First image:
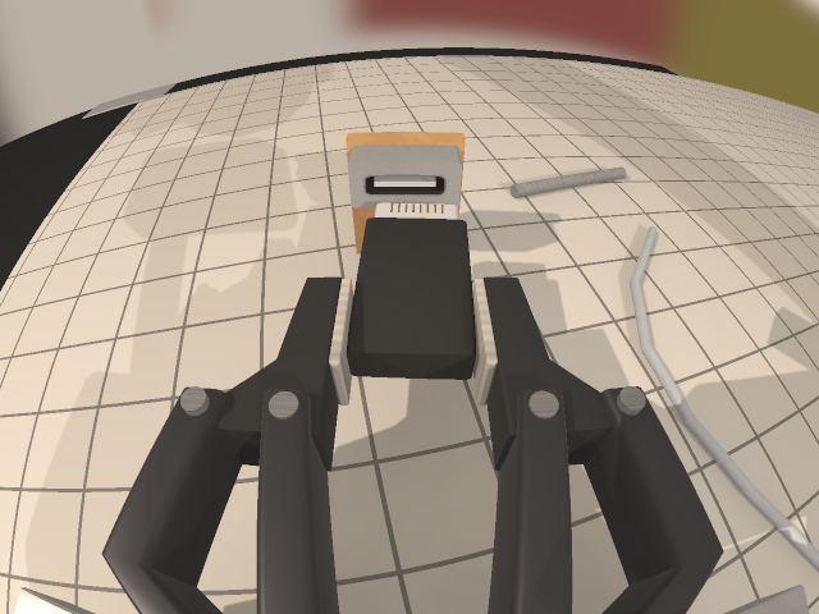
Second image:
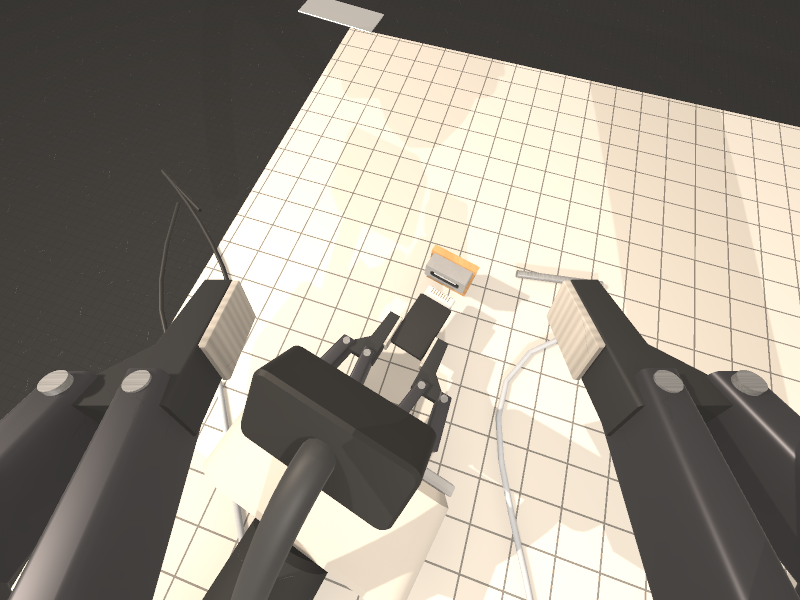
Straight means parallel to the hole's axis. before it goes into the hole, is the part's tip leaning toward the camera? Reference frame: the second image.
yes

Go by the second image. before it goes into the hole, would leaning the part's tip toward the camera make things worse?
yes

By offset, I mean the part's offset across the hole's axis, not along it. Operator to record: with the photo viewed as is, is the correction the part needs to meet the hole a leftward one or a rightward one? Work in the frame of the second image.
Leftward

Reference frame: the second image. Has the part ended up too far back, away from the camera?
Yes

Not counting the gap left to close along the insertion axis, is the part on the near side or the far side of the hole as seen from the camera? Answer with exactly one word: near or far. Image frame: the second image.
far
